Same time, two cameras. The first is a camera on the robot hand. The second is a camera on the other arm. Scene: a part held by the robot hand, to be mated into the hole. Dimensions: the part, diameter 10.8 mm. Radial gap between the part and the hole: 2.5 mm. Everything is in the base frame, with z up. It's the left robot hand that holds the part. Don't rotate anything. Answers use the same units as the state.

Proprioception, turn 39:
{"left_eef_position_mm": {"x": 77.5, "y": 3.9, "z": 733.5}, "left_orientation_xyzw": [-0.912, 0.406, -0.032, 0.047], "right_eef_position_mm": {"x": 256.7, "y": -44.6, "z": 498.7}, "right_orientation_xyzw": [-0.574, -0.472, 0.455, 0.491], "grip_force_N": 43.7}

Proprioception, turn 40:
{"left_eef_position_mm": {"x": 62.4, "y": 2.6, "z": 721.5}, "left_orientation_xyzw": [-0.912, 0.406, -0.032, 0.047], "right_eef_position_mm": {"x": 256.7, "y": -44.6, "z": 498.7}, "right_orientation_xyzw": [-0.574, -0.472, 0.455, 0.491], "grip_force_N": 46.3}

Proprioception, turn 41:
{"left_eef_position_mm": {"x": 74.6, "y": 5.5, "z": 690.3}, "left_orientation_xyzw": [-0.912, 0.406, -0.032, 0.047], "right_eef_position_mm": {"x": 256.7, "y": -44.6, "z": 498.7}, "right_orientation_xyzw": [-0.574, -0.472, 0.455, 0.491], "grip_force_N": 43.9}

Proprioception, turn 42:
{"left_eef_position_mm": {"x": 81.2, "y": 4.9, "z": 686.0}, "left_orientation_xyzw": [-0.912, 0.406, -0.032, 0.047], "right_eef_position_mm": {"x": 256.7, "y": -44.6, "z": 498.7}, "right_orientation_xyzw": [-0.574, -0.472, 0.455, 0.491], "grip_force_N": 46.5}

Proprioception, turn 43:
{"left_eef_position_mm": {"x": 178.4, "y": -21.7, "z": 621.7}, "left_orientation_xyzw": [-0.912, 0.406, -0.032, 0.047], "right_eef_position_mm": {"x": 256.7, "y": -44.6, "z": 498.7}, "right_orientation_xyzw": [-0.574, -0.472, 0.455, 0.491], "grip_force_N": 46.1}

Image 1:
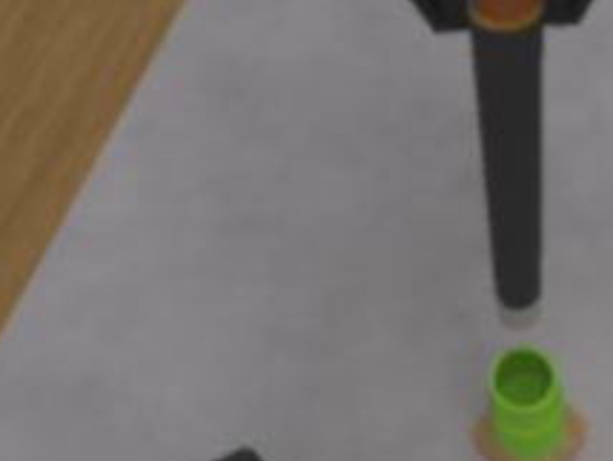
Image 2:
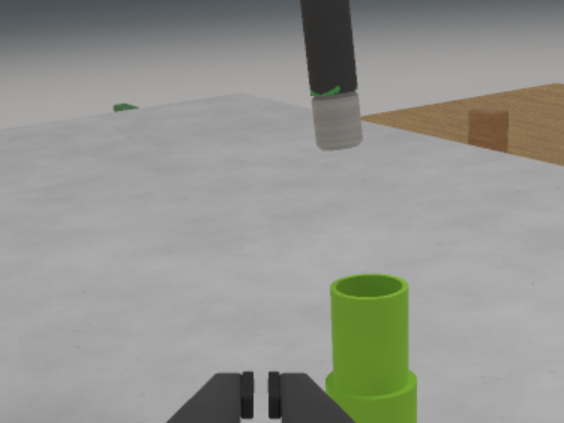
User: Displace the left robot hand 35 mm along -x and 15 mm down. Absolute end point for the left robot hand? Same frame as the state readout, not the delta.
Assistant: {"x": 143.4, "y": -21.7, "z": 606.7}
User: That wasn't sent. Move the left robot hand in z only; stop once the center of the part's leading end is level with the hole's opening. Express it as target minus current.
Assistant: {"x": 0.0, "y": 0.0, "z": -32.4}
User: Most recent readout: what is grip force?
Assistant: 46.1 N
